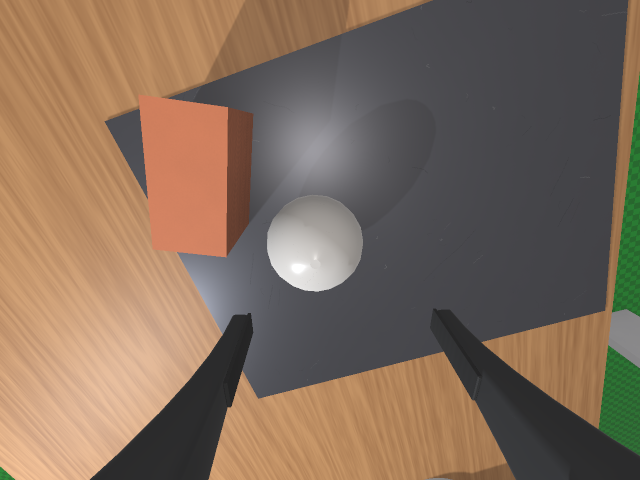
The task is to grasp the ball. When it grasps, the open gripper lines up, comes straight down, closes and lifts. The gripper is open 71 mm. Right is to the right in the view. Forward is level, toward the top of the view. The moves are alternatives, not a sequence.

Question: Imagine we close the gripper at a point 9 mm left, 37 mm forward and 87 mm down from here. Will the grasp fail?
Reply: Yes.

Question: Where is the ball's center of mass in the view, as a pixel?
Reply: (315, 243)

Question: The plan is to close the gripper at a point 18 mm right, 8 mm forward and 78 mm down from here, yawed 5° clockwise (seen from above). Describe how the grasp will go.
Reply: A finger hits the ball on the way in.

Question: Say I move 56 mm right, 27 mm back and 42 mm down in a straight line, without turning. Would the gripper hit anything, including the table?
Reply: No.
